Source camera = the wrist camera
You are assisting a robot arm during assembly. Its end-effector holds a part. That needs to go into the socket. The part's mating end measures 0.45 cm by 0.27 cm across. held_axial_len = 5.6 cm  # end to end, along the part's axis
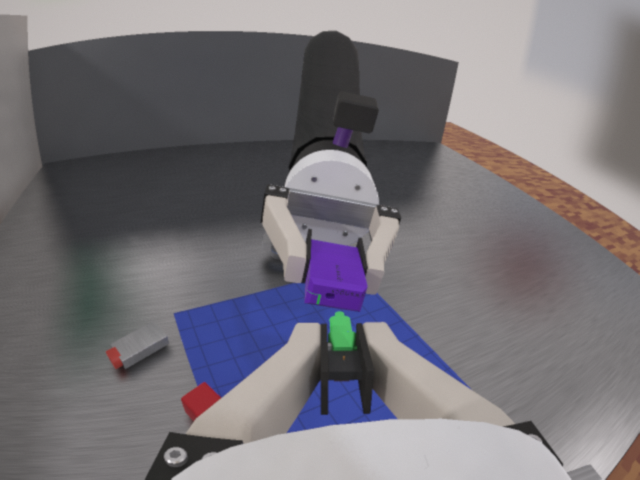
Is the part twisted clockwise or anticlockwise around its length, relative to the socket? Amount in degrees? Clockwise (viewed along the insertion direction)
Unclear from this view: probably between 10° clockwise and 22° anticlockwise. A closer look or another angle would help.
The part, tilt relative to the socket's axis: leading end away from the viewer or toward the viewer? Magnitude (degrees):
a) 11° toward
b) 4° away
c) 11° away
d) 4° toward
c
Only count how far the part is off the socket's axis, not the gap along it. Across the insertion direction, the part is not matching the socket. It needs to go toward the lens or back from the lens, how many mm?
Toward the lens, 2.0 mm.
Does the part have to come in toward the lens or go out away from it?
in
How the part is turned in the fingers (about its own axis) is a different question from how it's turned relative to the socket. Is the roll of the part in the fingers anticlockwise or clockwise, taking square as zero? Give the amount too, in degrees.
Hard to tell from this view: somewhere between 20° clockwise and 11° anticlockwise. A closer look or another angle would help.
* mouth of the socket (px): (330, 296)
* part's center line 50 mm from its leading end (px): (344, 367)
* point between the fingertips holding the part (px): (341, 343)
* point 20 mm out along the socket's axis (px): (331, 318)
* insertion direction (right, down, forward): [-0.01, -0.38, 0.93]
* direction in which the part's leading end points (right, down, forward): [0.01, -0.19, 0.98]
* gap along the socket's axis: 12.6 mm
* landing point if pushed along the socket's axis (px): (337, 299)
